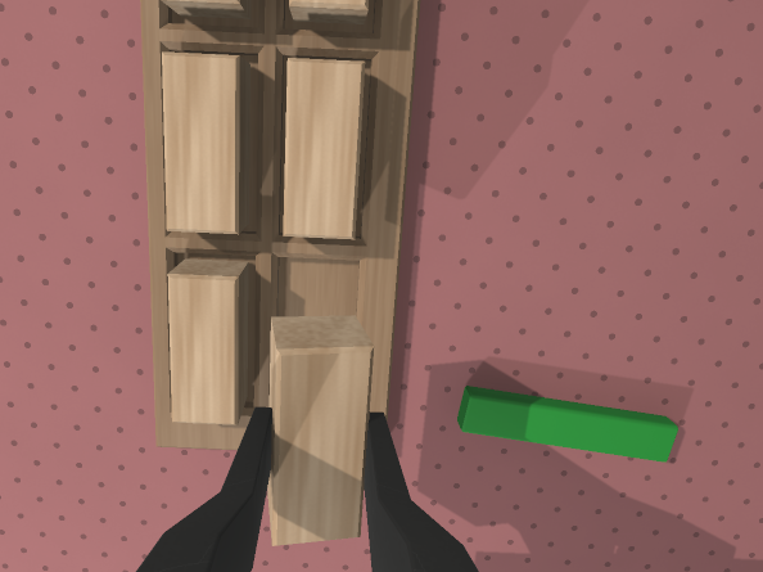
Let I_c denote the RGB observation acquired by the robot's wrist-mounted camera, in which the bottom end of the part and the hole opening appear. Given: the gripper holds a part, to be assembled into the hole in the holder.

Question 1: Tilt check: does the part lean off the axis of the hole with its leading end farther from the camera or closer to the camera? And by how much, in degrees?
0°
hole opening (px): (315, 339)
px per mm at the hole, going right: 3.0
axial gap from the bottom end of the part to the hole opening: 39.1 mm

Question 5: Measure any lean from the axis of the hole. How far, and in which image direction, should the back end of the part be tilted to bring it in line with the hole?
10° to the left

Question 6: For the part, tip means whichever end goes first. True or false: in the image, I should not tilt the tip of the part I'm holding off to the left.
True
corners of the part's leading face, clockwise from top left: (274, 319), (350, 317), (340, 479), (271, 485)
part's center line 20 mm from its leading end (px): (321, 450)
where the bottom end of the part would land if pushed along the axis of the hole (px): (314, 343)

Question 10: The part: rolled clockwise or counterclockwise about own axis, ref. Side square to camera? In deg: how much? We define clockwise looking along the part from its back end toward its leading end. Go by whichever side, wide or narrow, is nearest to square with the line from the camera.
clockwise, 15°
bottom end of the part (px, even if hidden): (309, 403)
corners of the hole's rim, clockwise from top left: (277, 258), (360, 262), (350, 415), (273, 412)
